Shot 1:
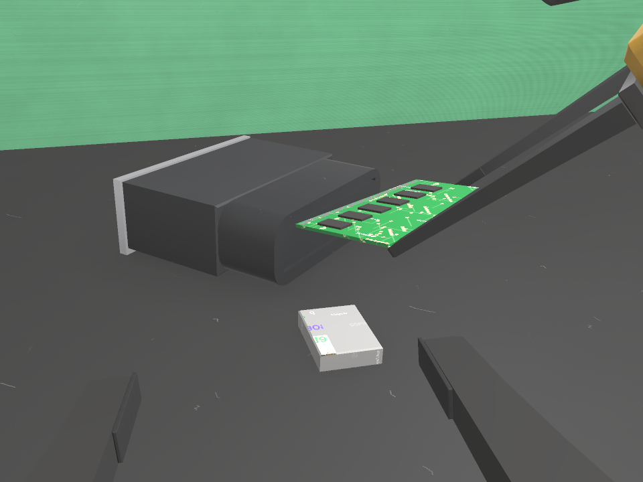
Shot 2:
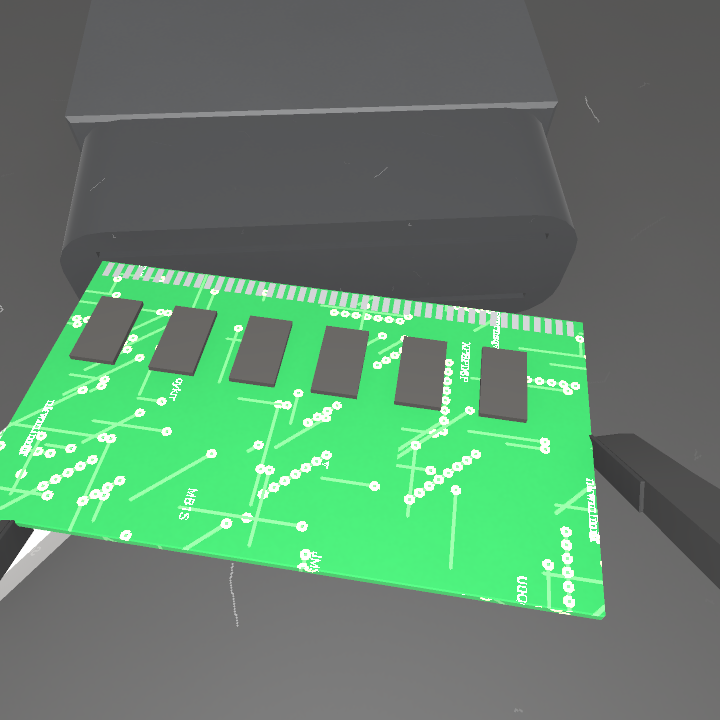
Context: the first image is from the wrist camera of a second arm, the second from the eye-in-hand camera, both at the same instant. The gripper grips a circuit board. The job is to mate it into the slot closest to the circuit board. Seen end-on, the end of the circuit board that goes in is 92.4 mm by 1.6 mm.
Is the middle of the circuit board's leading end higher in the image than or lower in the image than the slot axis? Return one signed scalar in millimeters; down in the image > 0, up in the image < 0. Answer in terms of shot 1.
-3.3
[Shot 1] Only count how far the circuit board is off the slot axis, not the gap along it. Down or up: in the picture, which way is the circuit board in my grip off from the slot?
up
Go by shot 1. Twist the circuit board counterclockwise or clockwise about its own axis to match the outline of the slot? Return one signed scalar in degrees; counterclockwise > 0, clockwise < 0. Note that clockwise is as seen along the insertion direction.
0
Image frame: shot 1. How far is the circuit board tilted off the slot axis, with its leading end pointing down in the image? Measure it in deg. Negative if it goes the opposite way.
2
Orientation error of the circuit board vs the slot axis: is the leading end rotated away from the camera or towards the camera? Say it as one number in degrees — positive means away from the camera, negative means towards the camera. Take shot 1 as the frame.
15
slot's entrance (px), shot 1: (334, 201)
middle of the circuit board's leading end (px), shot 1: (361, 201)
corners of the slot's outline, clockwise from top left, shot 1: (287, 226), (373, 178), (373, 181), (287, 230)
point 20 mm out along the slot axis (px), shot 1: (369, 209)
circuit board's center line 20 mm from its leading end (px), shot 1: (392, 206)
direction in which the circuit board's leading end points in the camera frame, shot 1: [-0.72, -0.17, 0.67]
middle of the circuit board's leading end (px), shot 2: (336, 293)
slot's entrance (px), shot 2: (326, 245)
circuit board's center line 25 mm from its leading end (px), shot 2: (310, 398)
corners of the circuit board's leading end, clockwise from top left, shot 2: (114, 261), (569, 320), (567, 325), (116, 267)
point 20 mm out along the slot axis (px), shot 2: (331, 326)
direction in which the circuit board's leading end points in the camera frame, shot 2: [0.15, -0.77, 0.62]
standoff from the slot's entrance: 14.4 mm
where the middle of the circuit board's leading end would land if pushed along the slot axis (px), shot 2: (332, 235)
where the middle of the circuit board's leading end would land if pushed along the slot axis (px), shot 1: (336, 195)
